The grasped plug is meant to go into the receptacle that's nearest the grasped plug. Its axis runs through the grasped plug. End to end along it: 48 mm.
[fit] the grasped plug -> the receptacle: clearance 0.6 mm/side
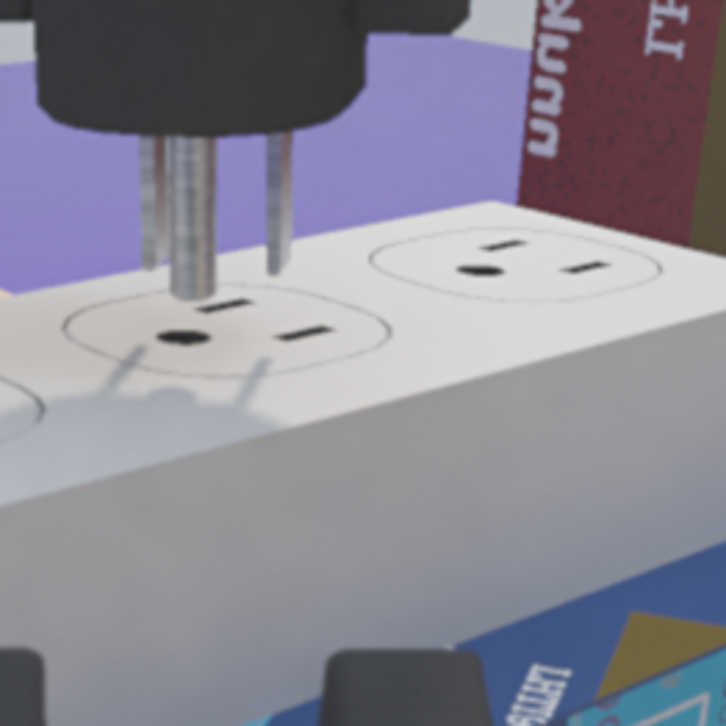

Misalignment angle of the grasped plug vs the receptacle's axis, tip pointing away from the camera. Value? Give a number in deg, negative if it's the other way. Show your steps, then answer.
Tip at (206, 280)
20 mm back along its center line: (204, 71)
If it were straight, that would be at (211, 71)
The difference has a component of 0.3 px closer to the camera
At about 1.77 px/mm, that's 0.3 / 1.77 = 0.2 mm
Its tail end leans asin(0.2 / 20) = 1° that way, so its tip points farther from the camera
So: +1
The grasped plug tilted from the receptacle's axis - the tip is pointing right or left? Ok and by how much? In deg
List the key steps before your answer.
Tip at (206, 280)
20 mm back along its center line: (204, 71)
If it were straight, that would be at (211, 71)
The difference has a component of 7.0 px left
At about 10.58 px/mm, that's 7.0 / 10.58 = 0.7 mm
Its tail end leans asin(0.7 / 20) = 2° that way, so its tip points right
So: Right, 2°
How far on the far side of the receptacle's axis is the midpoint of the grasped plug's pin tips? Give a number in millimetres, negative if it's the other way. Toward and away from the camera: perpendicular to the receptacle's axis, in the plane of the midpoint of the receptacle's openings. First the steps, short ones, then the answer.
Tip at (206, 280), receptacle at (227, 327)
Gap along the axis ≈ 6.9 mm
Pushed straight in, it lands at (204, 347)
Its miss has a component of 20.4 px closer to the camera
Scale that way ≈ 2.84 px/mm
Offset = 20.4 / 2.84 = 7.2 mm
So: -7.2
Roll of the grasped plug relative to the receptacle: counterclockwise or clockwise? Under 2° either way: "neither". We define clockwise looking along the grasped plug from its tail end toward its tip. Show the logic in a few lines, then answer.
Across its tip, its midline runs from (137, 277) to (276, 283)
Matched to the receptacle, that would run from (161, 266) to (253, 295)
So it's rolled about 37° counterclockwise
So: Counterclockwise
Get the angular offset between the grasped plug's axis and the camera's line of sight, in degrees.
75°
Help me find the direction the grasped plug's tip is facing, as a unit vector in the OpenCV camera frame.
[0.02, 0.89, 0.46]
